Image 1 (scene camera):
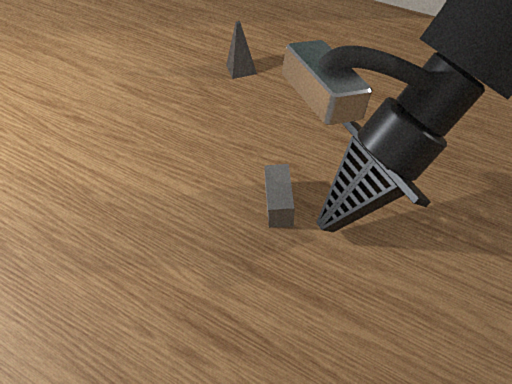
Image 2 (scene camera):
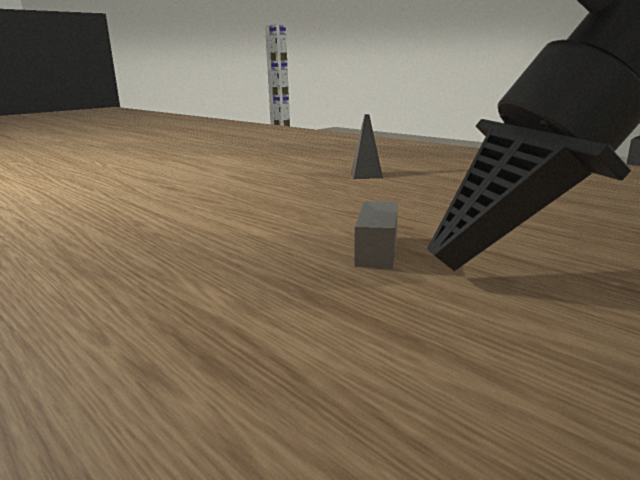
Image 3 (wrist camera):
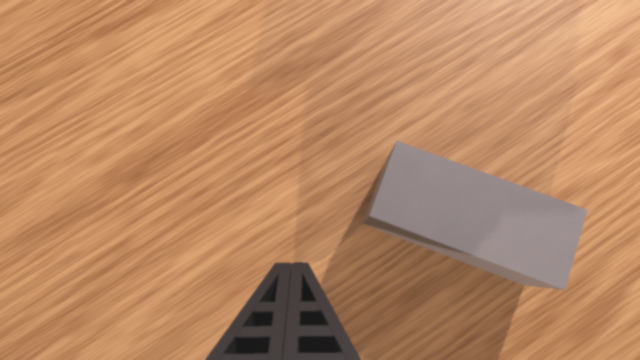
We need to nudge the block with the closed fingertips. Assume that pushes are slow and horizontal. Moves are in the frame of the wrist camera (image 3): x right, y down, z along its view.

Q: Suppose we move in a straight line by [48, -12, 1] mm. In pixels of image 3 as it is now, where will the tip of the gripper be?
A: [462, 239]

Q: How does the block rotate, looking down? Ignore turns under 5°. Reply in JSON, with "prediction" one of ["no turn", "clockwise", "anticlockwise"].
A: {"prediction": "no turn"}
